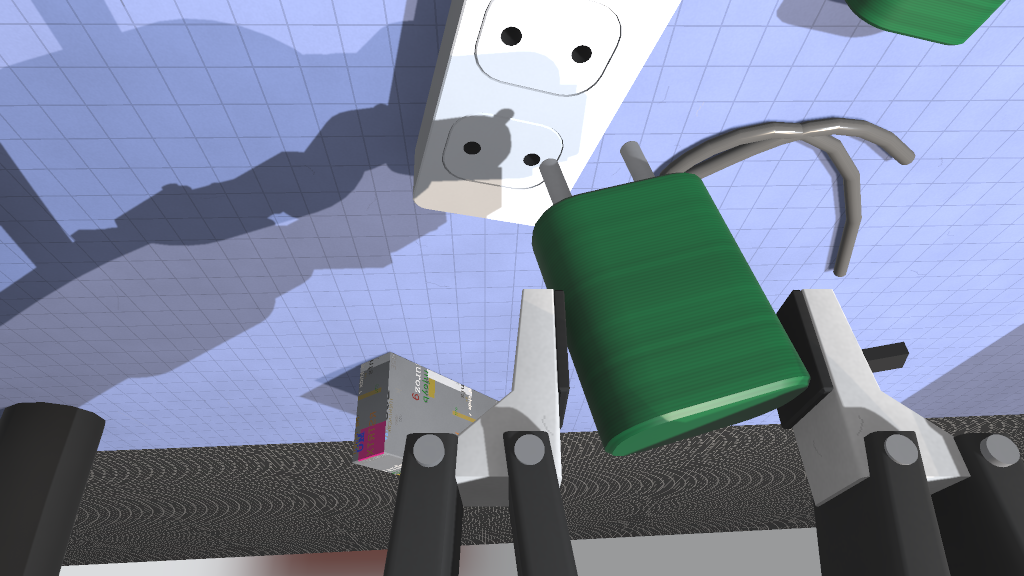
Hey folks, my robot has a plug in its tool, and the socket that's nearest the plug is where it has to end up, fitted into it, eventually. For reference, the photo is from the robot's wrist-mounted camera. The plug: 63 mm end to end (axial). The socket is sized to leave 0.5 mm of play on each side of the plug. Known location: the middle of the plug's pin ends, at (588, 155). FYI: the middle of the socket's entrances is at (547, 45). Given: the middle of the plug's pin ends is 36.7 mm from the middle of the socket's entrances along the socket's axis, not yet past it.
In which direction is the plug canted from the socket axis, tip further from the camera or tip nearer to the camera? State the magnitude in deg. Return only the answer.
7° nearer

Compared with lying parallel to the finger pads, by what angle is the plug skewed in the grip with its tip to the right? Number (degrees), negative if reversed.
-16

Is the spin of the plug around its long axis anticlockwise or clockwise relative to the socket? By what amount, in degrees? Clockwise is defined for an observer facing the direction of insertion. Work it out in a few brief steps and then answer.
Across its tip, its midline runs from (538, 165) to (636, 144)
Matched to the socket, that would run from (542, 154) to (631, 155)
So it's rolled about 18° anticlockwise
Answer: 18° anticlockwise

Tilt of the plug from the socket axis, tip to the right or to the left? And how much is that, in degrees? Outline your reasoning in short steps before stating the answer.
Tip at (588, 155)
50 mm back along its center line: (679, 356)
If it were straight, that would be at (623, 358)
The difference has a component of 57.7 px to the right
At about 5.65 px/mm, that's 57.7 / 5.65 = 10.2 mm
Its back end leans asin(10.2 / 50) = 12° that way, so its tip points to the left
Answer: 12° left

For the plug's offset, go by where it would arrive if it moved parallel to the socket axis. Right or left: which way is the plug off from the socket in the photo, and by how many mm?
Right, 5.6 mm

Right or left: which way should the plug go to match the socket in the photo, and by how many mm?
Left, 5.6 mm

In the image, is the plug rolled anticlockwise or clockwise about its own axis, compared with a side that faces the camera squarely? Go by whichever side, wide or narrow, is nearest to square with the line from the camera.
Clockwise

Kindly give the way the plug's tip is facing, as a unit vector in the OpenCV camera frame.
[-0.28, -0.85, 0.46]

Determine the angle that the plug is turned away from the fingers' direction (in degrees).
17

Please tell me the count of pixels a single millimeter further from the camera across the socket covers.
3.5

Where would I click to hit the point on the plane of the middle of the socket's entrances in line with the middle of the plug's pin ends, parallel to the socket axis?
(570, 51)

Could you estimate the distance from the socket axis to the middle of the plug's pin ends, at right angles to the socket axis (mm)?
6.5
